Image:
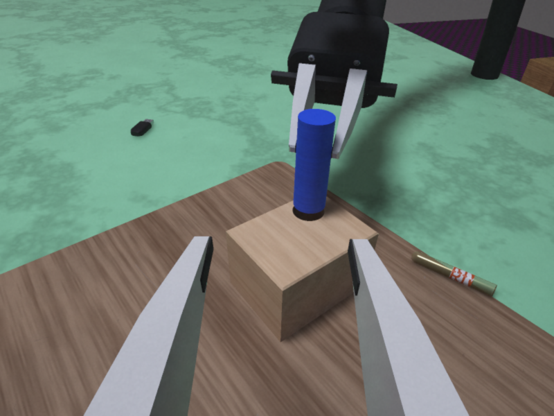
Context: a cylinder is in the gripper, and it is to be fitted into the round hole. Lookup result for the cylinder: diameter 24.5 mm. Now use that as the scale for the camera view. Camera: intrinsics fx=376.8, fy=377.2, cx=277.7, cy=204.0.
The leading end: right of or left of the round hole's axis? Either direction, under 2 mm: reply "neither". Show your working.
Leading end at [309, 203], round hole at [308, 210]
Gap along the axis ≈ 6.5 mm
Pushed straight in, it lands at [308, 210]
Its miss has a component of 0.3 px right
Scale that way ≈ 1.3 px/mm
Offset = 0.3 / 1.3 = 0.2 mm
=> neither
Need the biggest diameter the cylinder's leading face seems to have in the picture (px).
32 px
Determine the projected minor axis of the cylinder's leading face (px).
19 px
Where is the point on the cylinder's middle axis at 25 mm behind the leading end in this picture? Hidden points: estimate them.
[311, 176]
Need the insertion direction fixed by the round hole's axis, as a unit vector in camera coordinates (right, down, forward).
[-0.02, 0.79, 0.62]
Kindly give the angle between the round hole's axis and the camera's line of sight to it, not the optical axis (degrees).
51°
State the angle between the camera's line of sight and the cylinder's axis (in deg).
52°
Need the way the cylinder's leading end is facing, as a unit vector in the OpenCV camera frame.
[-0.02, 0.79, 0.62]
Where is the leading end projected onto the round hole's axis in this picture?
[308, 204]
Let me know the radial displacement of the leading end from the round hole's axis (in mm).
0.9 mm
